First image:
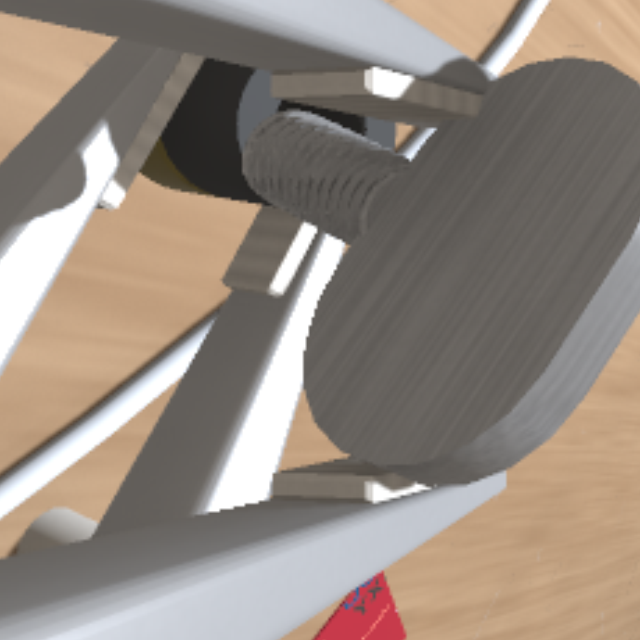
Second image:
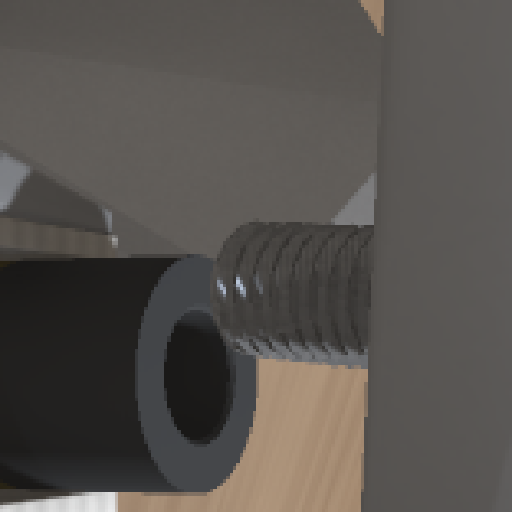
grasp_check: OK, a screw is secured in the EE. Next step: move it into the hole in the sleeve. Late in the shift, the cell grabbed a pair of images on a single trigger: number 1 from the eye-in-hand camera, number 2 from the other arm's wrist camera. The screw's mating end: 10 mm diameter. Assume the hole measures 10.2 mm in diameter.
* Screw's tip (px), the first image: [288, 155]
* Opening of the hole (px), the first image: [321, 127]
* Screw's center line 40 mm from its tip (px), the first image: [550, 289]
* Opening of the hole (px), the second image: [201, 374]
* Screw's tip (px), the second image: [252, 289]
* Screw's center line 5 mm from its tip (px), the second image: [308, 293]
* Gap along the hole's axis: 7.8 mm
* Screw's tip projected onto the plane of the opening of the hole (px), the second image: [156, 291]
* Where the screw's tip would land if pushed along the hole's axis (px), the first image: [243, 150]
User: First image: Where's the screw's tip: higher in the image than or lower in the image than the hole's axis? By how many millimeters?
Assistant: Lower, 3.3 mm
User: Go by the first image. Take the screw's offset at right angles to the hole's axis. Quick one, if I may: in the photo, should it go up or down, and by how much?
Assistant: Up, 3.3 mm
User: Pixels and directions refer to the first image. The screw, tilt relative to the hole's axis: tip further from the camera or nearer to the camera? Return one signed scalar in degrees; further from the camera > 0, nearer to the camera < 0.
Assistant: 0
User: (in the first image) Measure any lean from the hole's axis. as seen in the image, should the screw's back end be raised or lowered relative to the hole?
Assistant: it should be raised.
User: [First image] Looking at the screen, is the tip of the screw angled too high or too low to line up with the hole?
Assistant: Too high
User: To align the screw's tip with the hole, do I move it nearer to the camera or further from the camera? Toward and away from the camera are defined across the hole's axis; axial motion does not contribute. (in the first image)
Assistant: Further
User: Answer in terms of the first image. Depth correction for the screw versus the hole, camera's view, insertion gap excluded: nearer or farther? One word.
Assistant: farther
